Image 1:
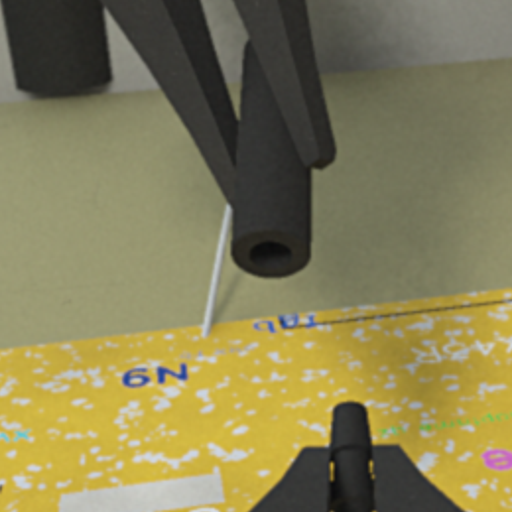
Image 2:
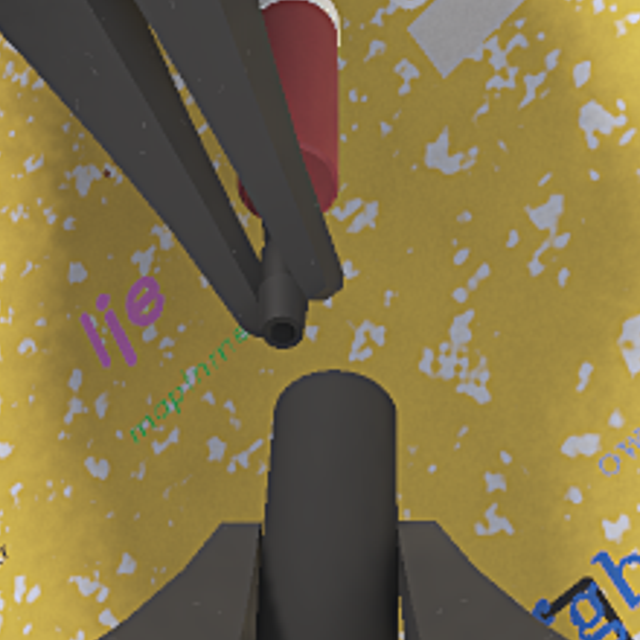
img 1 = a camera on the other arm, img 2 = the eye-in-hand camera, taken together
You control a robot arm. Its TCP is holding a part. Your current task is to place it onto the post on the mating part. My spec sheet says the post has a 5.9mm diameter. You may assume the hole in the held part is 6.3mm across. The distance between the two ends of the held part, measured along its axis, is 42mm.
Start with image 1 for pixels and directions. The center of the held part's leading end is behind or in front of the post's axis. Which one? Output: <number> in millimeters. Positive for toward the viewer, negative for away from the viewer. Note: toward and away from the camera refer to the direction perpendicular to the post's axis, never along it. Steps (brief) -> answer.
Image 1: leading end at [270, 255], post at [349, 410]
Image 2: leading end at [335, 415], post at [282, 332]
Let g be the gap along the axis, d the offset away from image 1's camera, and s the offset to the right in image 1
s ≈ -10.6 mm
In image 1 it looks 22.2 mm out along the axis: 0.84 g - 0.54 d - 0.02 s = 22.2
In image 2 it looks 7.5 mm out along the axis: 0.62 g + 0.53 d + 0.57 s = 7.5
Solving: g = 24.3 mm, d = -2.9 mm
Answer: +2.9
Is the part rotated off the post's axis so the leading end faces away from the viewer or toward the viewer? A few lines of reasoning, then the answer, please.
Leading end at [270, 255]
20 mm back along its center line: [274, 152]
If it were straight, that would be at [273, 155]
The difference has a component of 3.1 px toward the viewer
At about 4.74 px/mm, that's 3.1 / 4.74 = 0.7 mm
Its rear end leans asin(0.7 / 20) = 2° that way, so its leading end points away from the viewer
Answer: Away
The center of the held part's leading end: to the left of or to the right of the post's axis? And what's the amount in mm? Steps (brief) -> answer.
Leading end at [270, 255], post at [349, 410]
Gap along the axis ≈ 24.2 mm
Pushed straight on, it lands at [267, 399]
Its miss has a component of 82.3 px to the left
Scale that way ≈ 7.73 px/mm
Offset = 82.3 / 7.73 = 10.6 mm
Answer: Left, 10.6 mm
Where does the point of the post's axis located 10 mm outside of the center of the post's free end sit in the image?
[347, 348]
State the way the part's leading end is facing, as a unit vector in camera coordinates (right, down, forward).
[-0.01, 0.81, -0.59]
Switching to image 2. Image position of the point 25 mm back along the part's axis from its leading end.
[326, 617]
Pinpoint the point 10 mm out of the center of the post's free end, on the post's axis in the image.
[280, 392]
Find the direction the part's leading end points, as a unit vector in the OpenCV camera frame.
[0.06, -0.60, 0.80]
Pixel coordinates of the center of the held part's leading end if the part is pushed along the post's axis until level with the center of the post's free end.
[334, 262]
